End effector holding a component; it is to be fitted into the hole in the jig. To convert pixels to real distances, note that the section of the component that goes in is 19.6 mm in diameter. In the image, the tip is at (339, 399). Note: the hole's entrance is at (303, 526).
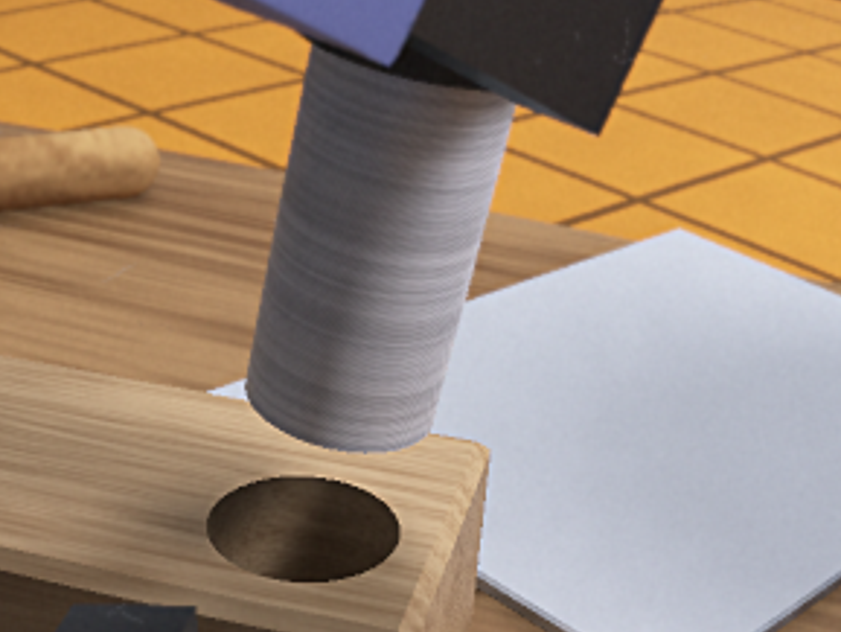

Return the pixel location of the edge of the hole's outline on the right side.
(400, 531)
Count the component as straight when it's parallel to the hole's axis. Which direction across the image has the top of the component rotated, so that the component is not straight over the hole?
Right
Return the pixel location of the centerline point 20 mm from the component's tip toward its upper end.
(379, 222)
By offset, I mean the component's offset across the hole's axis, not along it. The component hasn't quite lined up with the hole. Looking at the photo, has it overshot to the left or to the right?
It has overshot to the right.
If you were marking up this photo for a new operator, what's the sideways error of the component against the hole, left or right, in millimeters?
Right, 3.1 mm
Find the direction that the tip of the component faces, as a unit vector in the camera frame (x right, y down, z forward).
[-0.22, 0.84, 0.50]
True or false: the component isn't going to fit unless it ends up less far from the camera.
True
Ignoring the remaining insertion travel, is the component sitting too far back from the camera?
Yes.
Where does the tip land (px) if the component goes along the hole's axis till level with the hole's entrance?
(333, 516)
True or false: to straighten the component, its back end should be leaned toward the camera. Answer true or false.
false
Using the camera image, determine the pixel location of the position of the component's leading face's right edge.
(433, 415)
